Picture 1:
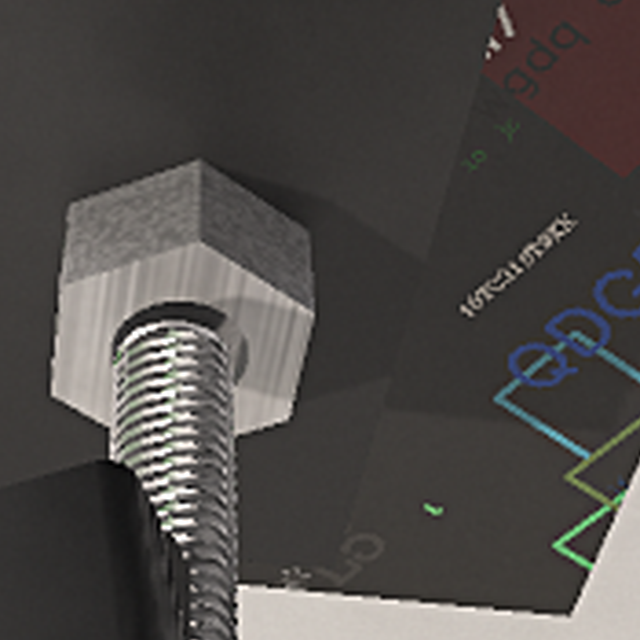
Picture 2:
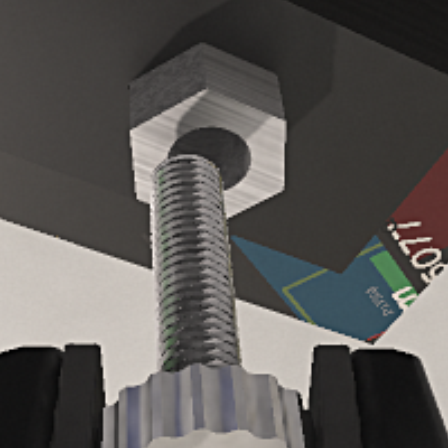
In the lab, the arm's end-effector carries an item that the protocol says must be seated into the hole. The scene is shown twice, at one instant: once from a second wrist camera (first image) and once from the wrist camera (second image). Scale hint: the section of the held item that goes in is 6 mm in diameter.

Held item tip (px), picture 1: (173, 362)
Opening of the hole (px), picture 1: (179, 355)
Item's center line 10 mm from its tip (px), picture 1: (171, 507)
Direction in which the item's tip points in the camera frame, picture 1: [0.02, -0.72, 0.69]
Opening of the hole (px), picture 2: (209, 161)
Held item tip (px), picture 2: (185, 180)
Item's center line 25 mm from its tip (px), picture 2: (203, 423)
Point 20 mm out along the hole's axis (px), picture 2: (226, 336)
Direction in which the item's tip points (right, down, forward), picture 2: [-0.06, -0.70, 0.72]
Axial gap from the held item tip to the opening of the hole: 3.0 mm
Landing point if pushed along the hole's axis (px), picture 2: (184, 157)
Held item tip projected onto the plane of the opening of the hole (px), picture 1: (174, 323)
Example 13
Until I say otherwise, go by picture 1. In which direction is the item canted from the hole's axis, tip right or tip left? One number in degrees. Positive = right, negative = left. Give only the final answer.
0
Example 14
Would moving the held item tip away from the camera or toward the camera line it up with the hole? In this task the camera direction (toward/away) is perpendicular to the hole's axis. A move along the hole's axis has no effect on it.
Away
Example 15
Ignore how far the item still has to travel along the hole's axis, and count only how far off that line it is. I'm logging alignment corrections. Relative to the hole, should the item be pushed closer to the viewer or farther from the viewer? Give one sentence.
It should be pushed farther from the viewer.
